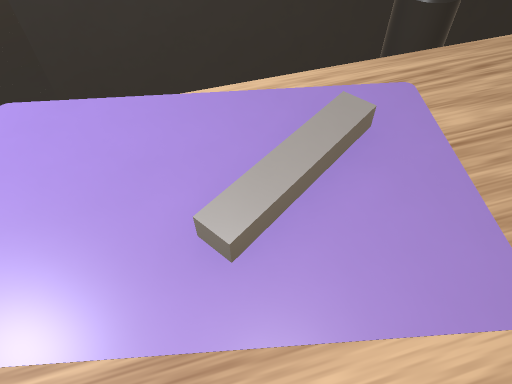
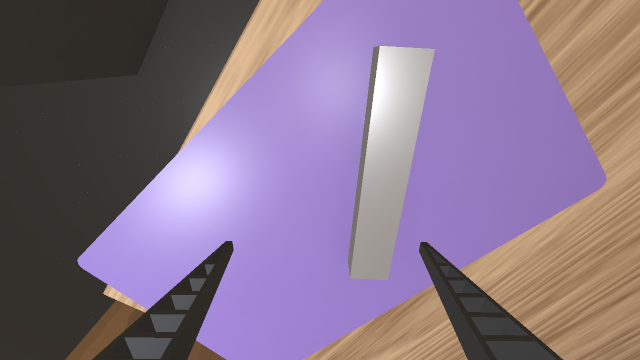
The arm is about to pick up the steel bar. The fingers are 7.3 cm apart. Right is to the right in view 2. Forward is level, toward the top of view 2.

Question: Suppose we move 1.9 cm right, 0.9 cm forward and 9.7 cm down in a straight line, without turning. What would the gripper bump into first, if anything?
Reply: Nothing
